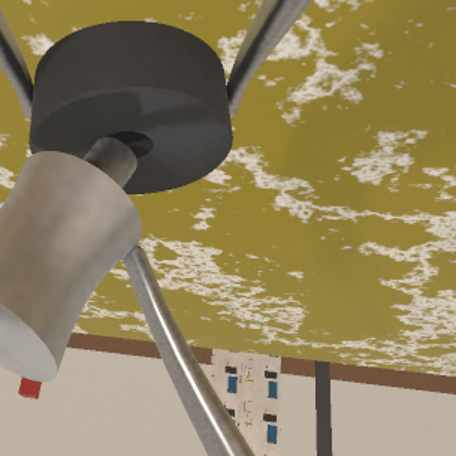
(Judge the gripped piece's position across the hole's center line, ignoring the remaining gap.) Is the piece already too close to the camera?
Yes
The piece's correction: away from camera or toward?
Away from the camera.
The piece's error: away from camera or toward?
Toward the camera.
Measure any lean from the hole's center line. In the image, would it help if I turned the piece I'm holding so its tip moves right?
No
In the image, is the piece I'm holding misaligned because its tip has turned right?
Yes
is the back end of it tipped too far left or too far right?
left
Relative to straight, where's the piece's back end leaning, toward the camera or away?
It's leaning toward the camera.
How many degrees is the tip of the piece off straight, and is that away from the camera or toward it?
12°, away from the camera
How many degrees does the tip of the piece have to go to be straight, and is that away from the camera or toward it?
12°, toward the camera
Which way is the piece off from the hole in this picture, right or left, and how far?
Left, 3 mm
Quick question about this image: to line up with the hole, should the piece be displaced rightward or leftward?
It should be displaced rightward.
